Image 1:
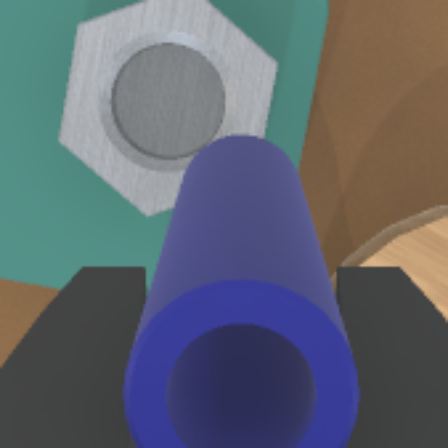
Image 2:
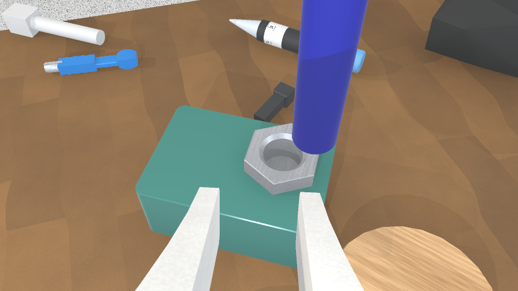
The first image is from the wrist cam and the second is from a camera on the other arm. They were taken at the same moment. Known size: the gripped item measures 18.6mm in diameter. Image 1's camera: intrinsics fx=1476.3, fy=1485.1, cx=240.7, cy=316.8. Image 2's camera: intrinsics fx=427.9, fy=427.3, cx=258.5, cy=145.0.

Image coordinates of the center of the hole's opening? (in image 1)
(167, 101)

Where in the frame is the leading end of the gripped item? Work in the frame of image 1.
(241, 196)

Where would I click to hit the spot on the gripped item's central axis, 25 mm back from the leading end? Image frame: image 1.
(241, 222)

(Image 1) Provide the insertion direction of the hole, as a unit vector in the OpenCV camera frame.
[-0.02, -0.16, 0.99]

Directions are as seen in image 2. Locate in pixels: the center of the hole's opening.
(283, 151)

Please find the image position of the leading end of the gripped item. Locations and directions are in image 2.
(314, 135)

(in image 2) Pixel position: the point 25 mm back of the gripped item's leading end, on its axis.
(320, 95)

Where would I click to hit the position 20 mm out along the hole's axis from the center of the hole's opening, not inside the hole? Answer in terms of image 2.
(285, 124)

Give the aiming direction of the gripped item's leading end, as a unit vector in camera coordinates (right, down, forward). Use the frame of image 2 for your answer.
[0.02, 0.57, 0.82]

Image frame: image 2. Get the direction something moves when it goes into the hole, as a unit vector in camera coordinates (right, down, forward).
[-0.01, 0.63, 0.78]

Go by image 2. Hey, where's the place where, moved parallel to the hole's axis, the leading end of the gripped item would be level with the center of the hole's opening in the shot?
(307, 176)

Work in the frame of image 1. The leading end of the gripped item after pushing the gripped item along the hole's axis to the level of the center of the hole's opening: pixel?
(237, 183)

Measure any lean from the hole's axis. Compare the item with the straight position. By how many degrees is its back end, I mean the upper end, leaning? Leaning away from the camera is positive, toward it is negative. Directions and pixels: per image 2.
-4°

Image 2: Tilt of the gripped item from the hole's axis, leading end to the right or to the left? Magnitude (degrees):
1° right

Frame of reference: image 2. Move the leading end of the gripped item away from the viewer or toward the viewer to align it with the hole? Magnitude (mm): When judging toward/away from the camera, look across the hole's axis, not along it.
12.7 mm away

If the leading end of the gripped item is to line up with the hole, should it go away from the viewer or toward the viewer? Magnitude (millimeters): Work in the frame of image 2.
12.7 mm away

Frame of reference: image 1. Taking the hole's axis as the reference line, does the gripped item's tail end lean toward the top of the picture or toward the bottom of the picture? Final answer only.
Down

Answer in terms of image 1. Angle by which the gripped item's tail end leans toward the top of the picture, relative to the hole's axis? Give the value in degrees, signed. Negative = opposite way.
-4
